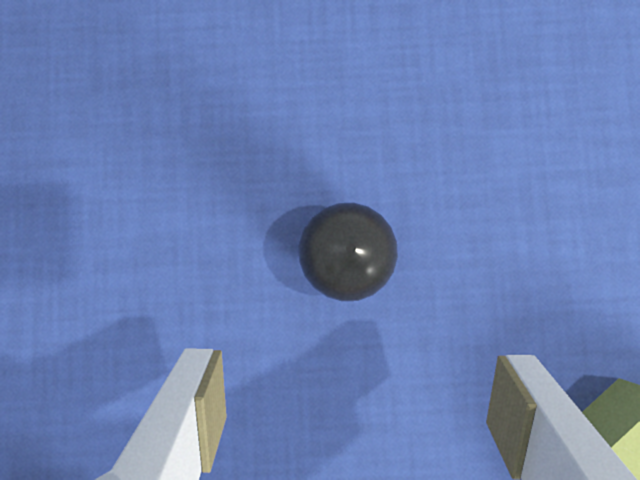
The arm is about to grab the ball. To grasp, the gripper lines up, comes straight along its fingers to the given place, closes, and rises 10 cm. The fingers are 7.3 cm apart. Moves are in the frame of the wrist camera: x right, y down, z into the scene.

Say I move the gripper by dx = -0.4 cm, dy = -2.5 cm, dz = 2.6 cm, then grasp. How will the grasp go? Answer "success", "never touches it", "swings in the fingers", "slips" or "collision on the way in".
slips

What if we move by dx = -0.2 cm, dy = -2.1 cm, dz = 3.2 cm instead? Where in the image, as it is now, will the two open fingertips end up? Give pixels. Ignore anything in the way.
(237, 294) and (448, 298)
